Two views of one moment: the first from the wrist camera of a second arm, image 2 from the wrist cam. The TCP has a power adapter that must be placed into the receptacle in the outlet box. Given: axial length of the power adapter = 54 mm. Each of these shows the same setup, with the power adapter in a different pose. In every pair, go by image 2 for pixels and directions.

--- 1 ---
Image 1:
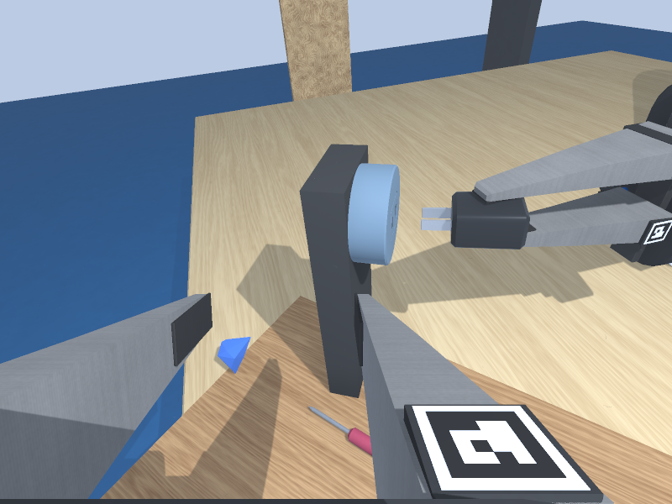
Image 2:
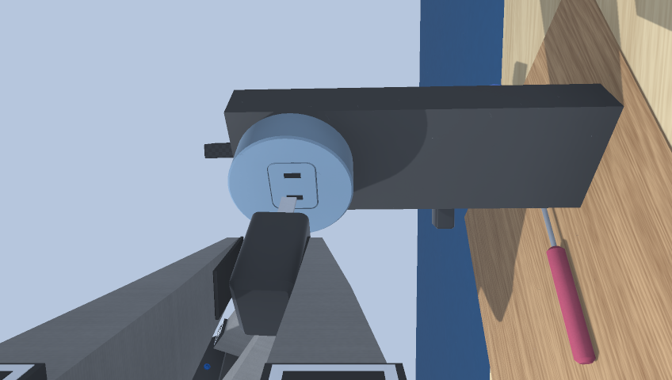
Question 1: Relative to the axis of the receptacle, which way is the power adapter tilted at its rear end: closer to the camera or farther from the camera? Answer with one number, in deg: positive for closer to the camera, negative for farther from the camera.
+1.1
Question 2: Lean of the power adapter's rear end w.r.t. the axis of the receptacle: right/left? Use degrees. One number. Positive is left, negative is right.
+3.4
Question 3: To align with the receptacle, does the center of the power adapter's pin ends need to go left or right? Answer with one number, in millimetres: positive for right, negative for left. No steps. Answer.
-0.3
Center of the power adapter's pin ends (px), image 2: x=290, y=209

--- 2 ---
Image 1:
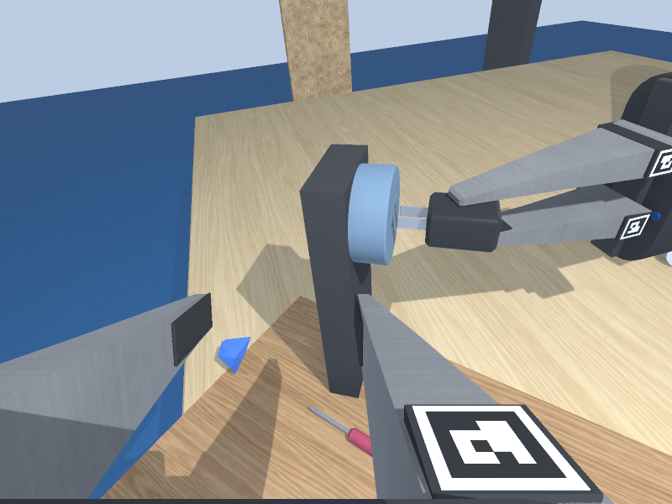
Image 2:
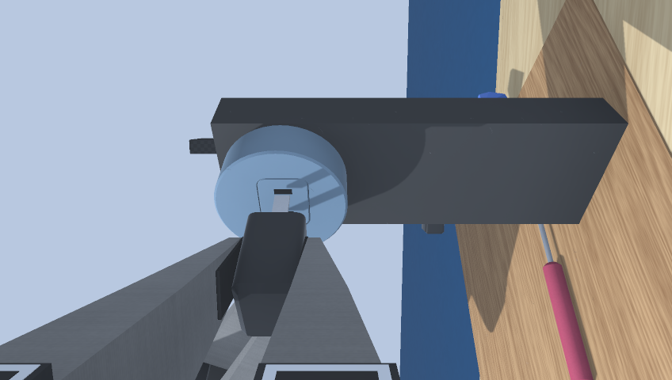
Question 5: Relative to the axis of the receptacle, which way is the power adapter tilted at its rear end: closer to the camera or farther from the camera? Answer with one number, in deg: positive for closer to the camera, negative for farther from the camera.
0.0
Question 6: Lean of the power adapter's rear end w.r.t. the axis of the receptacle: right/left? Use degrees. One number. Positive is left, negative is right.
0.0
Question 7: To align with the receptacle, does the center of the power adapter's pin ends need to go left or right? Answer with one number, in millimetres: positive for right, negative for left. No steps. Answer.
0.0
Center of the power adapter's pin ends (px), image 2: x=283, y=207

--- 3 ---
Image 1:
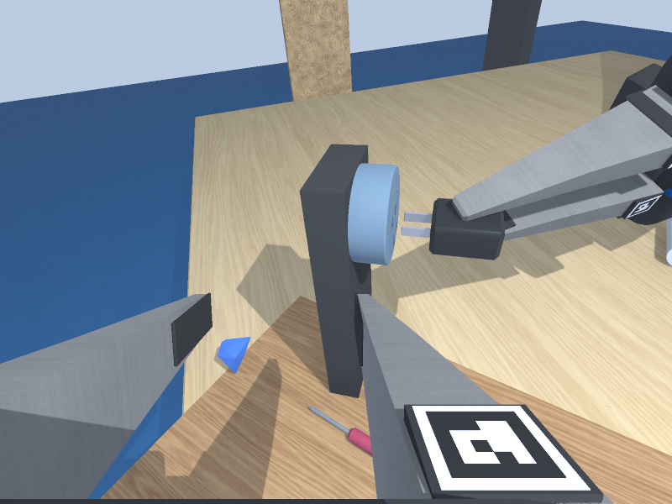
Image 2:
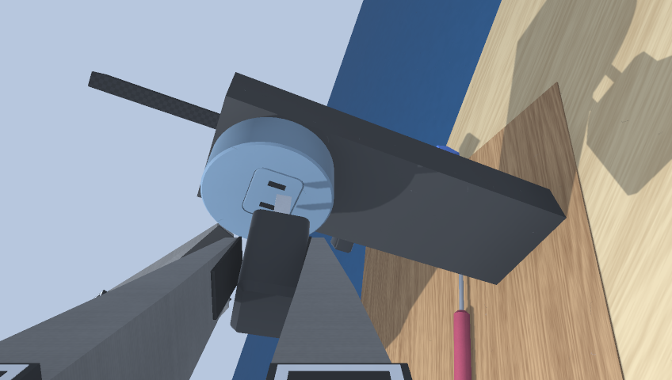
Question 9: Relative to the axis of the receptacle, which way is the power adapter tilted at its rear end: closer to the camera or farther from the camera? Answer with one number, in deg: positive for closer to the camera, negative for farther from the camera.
0.0
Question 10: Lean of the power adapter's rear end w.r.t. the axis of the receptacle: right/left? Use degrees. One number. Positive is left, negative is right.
0.0
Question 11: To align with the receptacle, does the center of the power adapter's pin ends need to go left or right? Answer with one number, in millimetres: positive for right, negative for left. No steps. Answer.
-4.5
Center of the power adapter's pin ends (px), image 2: x=281, y=207
